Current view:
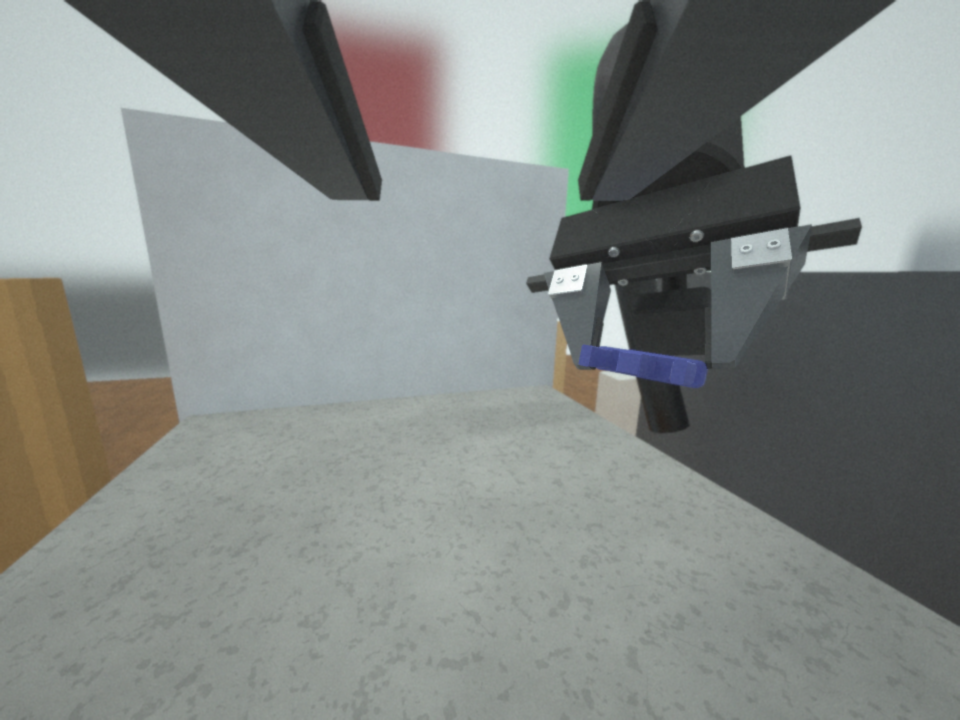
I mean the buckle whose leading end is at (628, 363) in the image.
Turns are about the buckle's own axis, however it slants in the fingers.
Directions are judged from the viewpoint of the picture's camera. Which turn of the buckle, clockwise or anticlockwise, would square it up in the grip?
Anticlockwise
